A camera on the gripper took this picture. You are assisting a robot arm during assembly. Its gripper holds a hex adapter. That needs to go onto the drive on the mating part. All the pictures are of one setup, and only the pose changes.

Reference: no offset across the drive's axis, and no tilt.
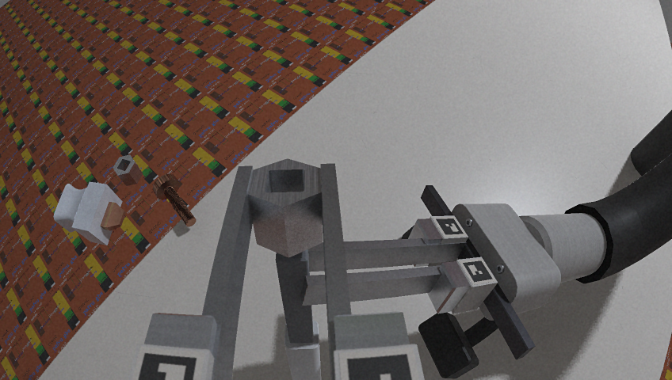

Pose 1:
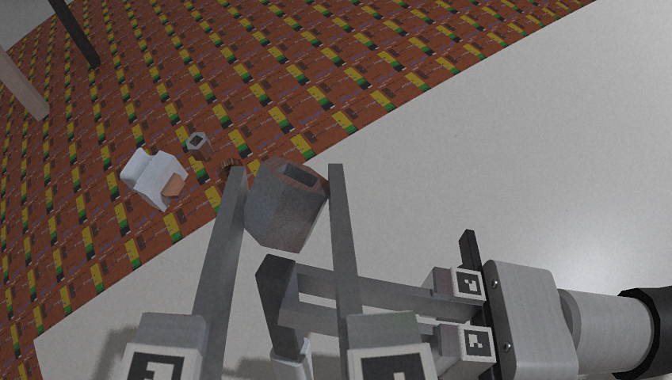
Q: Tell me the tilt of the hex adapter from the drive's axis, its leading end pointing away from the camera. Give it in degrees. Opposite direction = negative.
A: -11
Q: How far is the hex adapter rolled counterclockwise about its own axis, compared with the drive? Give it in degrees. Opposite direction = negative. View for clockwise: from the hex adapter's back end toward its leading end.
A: 1
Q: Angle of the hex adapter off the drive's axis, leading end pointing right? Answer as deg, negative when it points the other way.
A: -27
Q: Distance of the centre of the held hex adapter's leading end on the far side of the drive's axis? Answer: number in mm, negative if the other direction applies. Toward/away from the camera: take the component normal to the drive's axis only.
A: 4
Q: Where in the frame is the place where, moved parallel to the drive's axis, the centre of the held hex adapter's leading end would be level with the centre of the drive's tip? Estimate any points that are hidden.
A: (278, 259)
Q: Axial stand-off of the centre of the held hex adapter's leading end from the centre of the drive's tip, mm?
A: 16 mm

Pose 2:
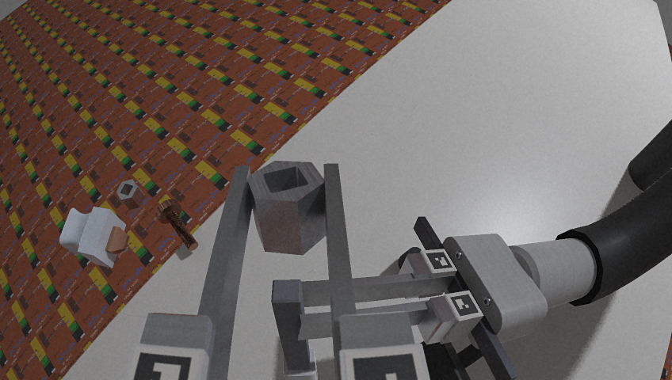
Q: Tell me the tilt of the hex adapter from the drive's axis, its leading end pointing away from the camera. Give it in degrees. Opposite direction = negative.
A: -2
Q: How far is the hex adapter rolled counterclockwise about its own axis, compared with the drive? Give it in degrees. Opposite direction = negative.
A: 19
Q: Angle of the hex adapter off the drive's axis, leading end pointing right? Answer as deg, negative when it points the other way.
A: 1
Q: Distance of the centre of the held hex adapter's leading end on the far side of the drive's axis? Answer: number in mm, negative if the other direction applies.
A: 3
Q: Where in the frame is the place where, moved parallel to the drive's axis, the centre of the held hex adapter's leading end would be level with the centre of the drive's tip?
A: (297, 282)
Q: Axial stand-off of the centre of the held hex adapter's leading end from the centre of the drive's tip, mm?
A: 30 mm

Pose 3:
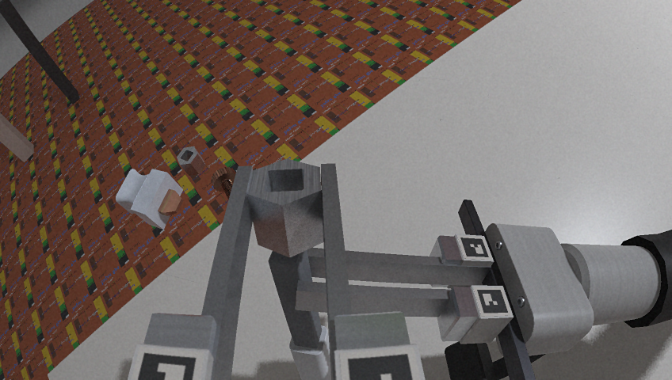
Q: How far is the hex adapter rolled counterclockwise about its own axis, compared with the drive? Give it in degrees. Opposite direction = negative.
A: 14
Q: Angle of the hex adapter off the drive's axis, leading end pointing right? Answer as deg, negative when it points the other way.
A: -3
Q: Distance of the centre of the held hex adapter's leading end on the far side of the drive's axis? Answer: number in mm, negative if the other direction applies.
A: 0
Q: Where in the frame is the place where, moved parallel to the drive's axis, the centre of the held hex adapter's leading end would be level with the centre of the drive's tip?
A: (294, 248)
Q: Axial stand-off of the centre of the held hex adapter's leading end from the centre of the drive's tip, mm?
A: 9 mm

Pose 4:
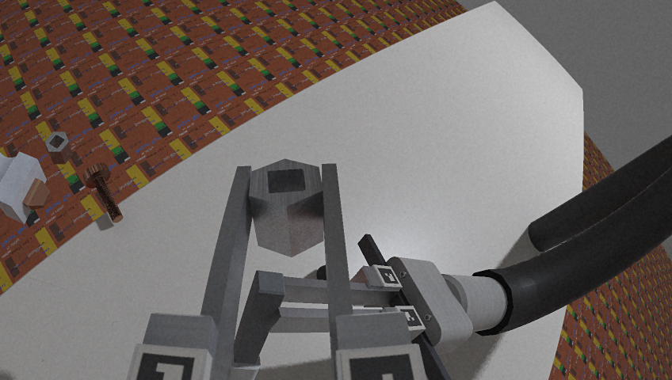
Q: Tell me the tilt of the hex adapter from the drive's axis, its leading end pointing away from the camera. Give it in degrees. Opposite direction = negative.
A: 8
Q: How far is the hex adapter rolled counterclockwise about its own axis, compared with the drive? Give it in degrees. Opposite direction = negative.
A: -3
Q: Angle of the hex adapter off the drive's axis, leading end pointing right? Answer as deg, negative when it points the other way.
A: 19
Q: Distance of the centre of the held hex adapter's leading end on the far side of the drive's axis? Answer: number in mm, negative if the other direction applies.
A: 0
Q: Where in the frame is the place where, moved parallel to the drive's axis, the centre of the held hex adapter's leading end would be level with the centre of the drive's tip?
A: (271, 281)
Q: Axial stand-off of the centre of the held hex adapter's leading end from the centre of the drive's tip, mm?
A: 31 mm

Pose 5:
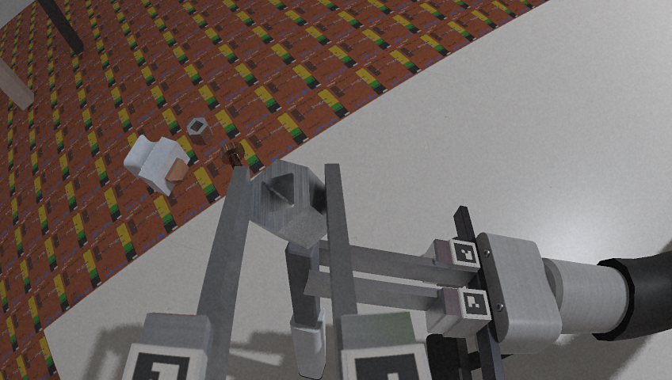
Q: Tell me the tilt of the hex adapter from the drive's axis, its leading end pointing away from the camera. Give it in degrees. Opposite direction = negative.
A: 22
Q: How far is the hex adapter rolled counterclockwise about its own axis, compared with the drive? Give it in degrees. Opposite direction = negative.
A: 14
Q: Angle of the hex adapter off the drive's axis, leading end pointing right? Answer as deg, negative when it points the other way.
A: 25
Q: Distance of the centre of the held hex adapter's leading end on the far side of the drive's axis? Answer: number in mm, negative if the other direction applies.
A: -4
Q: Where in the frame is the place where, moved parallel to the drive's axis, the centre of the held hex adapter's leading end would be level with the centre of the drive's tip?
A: (308, 249)
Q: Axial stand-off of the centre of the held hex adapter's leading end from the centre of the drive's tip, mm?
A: 21 mm

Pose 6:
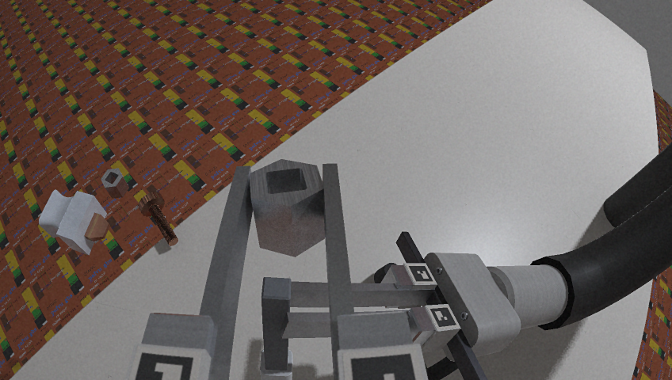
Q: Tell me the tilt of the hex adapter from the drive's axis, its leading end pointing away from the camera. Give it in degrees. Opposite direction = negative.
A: 3
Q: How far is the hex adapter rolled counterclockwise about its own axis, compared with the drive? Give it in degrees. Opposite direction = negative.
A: 10
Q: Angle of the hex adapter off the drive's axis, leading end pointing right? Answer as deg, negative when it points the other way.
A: 6
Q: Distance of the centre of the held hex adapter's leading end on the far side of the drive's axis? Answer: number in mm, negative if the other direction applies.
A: 1
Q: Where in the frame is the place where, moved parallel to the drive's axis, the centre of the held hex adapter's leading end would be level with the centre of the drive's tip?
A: (287, 286)
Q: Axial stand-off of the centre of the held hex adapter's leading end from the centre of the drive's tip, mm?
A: 32 mm
